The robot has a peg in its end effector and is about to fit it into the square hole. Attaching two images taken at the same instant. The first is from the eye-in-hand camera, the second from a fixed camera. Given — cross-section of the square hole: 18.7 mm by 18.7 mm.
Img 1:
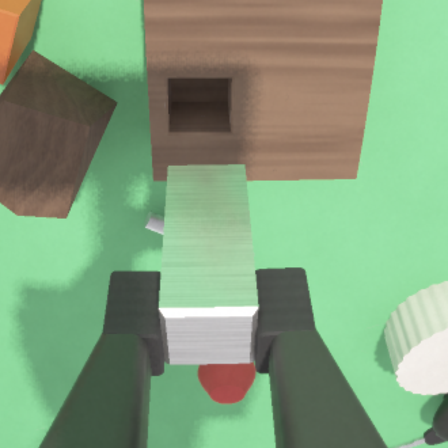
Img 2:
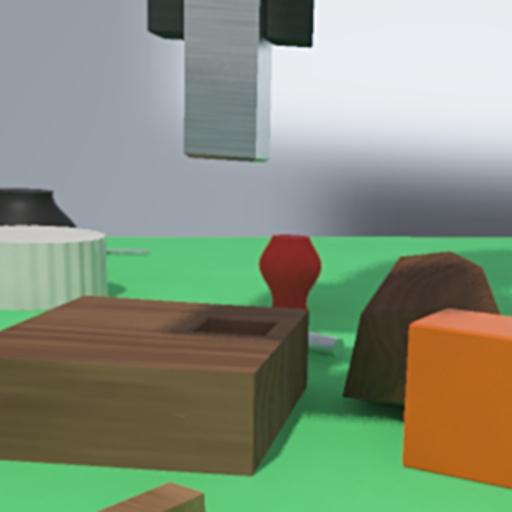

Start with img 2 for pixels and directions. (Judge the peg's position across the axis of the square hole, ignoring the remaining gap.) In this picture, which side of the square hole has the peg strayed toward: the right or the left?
It has strayed toward the left.

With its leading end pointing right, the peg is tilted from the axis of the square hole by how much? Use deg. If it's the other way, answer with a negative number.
-0.6

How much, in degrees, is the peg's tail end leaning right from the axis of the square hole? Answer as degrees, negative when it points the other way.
+0.6

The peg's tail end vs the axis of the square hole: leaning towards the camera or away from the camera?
away

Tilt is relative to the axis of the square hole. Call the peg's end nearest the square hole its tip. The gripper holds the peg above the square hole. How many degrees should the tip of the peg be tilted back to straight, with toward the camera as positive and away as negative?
-1.9°

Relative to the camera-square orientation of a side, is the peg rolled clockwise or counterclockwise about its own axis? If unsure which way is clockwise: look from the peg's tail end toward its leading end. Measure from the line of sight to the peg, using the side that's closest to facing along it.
clockwise
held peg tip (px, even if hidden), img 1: [206, 191]
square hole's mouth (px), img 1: [199, 107]
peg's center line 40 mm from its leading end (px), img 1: [209, 327]
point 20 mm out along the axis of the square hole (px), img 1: [199, 144]
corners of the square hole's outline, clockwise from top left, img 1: [167, 79], [232, 78], [230, 133], [169, 133]
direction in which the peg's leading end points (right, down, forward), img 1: [-0.01, -0.54, 0.84]
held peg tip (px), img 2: [228, 160]
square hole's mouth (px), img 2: [235, 325]
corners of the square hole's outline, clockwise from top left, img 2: [189, 330], [209, 316], [277, 320], [262, 335]
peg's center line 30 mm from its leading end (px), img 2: [230, 34]
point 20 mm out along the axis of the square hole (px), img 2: [235, 249]
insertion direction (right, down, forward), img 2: [-0.06, 0.97, 0.23]
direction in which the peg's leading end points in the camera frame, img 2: [-0.06, 0.98, 0.20]
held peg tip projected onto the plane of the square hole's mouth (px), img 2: [227, 326]
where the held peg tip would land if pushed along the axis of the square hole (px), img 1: [205, 102]
